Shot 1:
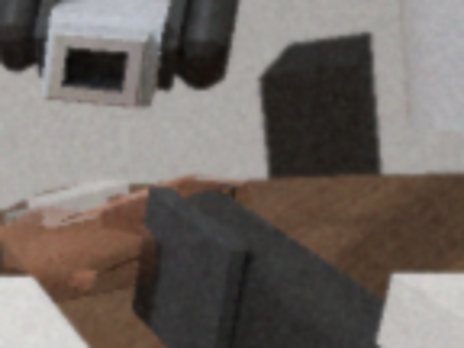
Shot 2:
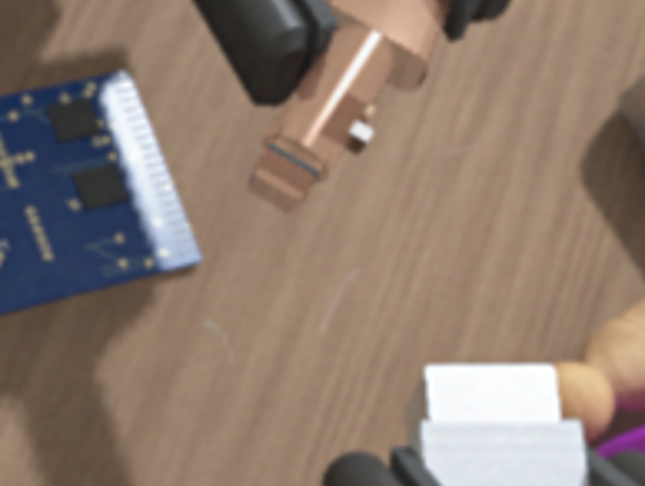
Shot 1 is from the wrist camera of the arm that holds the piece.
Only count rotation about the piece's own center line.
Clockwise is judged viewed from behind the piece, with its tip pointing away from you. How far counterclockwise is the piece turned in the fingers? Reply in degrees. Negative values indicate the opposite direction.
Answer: +10

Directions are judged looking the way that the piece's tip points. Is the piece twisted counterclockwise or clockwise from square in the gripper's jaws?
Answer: counterclockwise

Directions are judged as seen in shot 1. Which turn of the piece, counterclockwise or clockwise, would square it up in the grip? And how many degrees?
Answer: clockwise, 10°

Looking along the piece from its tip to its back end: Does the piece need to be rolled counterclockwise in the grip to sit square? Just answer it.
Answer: yes

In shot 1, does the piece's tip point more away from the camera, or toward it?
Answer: away
